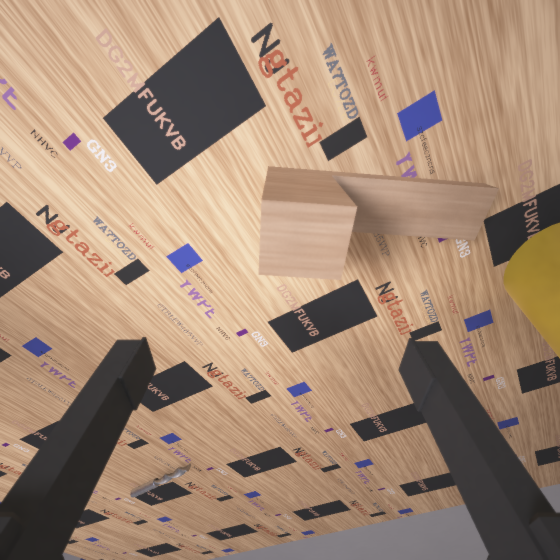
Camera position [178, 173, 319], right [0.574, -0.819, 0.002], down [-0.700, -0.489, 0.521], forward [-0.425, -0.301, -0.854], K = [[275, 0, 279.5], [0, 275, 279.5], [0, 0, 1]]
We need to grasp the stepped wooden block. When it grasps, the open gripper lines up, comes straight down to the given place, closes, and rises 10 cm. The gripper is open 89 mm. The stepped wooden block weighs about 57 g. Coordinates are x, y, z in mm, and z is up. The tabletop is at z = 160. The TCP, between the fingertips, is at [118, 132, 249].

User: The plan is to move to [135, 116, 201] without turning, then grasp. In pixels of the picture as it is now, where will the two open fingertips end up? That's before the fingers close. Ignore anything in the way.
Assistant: [233, 271] and [413, 272]

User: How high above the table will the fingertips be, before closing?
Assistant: 41 mm

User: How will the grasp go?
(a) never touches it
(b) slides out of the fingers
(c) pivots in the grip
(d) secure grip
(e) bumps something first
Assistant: a

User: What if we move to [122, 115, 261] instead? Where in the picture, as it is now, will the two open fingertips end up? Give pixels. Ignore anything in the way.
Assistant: [191, 393] and [462, 394]

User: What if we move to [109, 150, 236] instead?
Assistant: [111, 322] and [340, 324]
